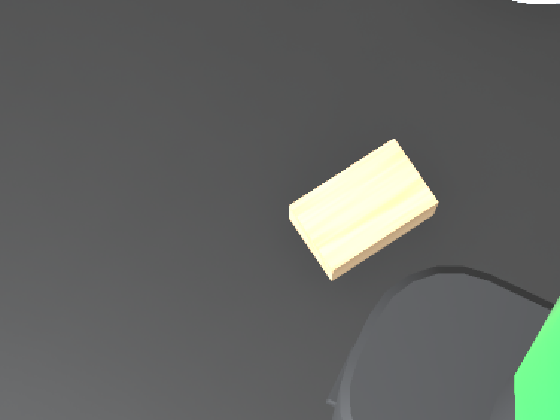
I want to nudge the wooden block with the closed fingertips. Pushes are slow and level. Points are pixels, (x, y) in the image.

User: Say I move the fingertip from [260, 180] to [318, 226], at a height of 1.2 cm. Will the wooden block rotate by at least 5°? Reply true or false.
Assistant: true

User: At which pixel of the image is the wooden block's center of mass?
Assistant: [362, 210]

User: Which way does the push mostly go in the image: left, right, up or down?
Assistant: right
